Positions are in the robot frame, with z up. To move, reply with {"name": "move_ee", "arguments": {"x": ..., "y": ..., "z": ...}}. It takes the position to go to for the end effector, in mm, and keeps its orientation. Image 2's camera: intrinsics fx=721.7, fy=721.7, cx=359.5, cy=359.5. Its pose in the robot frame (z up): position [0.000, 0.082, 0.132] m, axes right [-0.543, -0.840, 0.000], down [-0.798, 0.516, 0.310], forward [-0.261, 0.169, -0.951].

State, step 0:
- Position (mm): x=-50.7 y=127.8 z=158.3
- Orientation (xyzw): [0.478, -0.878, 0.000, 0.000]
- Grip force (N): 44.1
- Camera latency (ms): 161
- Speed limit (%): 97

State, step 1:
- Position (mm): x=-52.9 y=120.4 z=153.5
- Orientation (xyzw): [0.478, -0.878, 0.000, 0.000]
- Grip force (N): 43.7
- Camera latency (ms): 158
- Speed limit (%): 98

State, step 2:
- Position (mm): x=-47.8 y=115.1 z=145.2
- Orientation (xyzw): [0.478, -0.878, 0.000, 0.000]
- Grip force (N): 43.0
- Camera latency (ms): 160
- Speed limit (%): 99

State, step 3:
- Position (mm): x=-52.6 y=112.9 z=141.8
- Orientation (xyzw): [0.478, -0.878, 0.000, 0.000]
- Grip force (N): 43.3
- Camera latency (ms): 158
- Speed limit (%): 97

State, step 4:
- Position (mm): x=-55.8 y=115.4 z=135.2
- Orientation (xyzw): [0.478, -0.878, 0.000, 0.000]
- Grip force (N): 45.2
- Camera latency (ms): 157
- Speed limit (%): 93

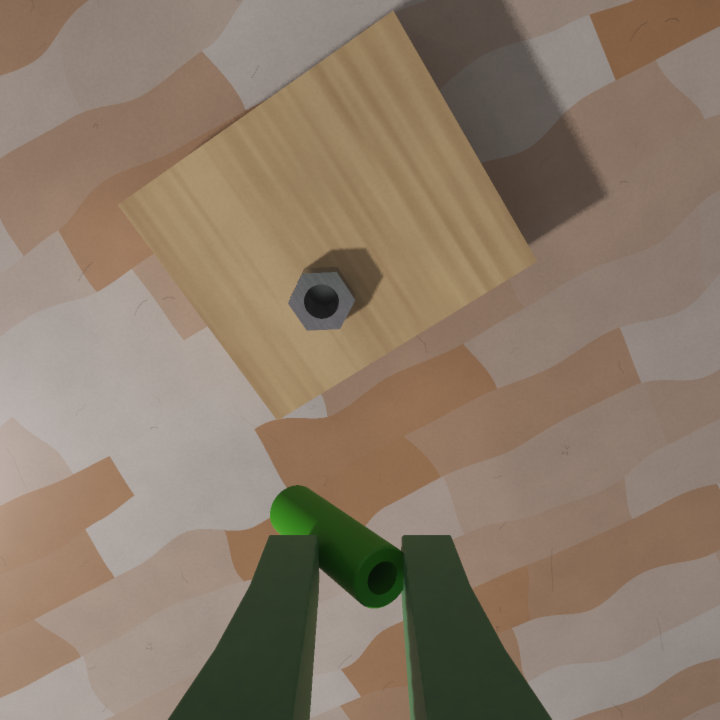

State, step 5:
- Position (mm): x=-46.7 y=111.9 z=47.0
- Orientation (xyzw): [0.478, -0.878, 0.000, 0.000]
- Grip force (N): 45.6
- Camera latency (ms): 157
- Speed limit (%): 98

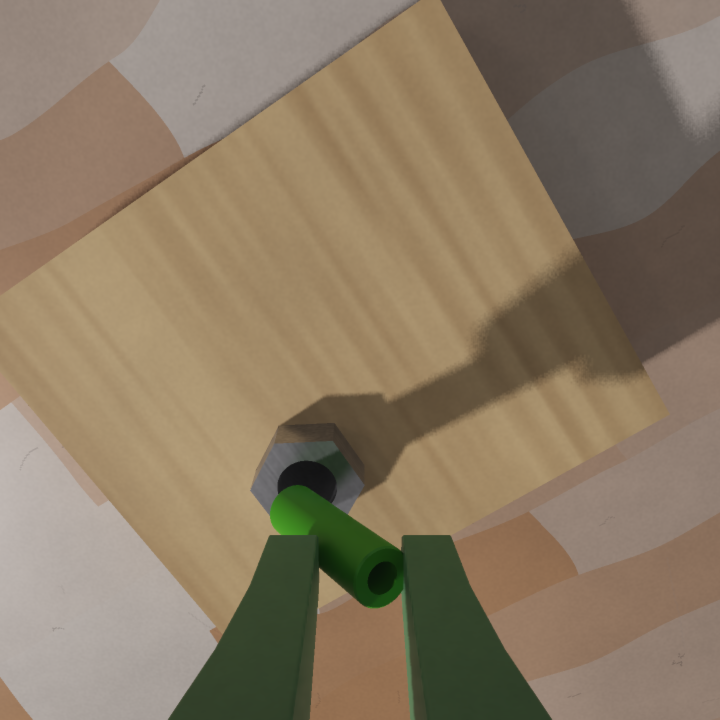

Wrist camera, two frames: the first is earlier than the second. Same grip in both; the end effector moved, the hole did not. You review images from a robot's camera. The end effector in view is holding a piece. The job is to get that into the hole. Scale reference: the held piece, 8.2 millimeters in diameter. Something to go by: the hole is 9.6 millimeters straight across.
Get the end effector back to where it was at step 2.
{"name": "move_ee", "arguments": {"x": -47.8, "y": 115.1, "z": 145.2}}
